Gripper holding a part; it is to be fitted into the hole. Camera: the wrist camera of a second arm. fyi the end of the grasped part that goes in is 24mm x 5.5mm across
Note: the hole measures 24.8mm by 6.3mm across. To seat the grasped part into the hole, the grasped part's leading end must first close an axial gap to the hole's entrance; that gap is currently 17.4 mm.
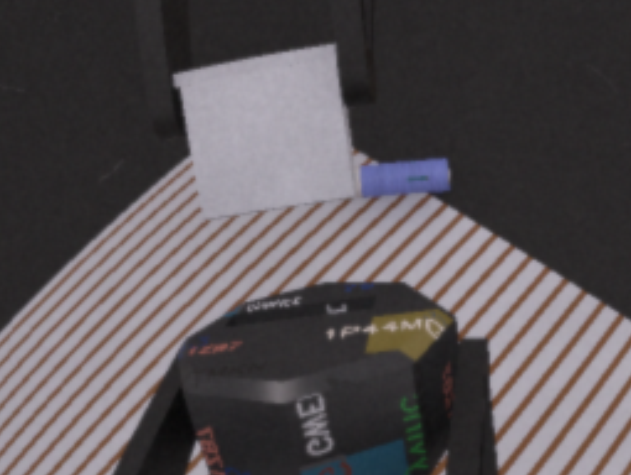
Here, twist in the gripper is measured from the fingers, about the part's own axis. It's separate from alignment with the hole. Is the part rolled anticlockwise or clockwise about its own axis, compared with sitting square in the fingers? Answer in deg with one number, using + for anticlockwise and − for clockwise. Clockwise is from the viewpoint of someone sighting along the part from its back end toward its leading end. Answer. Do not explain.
3
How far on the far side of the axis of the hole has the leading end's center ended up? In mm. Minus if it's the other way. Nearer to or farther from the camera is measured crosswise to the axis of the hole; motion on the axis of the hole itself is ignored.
0
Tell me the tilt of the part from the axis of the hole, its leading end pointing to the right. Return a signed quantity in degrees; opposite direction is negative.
0
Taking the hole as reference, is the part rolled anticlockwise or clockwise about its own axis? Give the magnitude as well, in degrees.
0°
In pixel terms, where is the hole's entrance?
(300, 311)
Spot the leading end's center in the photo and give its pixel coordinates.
(280, 206)
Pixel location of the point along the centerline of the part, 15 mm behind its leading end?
(265, 110)
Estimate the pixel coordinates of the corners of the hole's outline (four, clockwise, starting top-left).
(233, 313), (376, 295), (373, 308), (223, 327)
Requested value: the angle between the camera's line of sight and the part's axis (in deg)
81°
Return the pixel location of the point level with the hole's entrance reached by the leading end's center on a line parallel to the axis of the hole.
(300, 311)
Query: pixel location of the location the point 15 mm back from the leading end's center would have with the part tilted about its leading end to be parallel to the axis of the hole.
(265, 110)
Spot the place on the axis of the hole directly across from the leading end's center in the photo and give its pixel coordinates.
(280, 206)
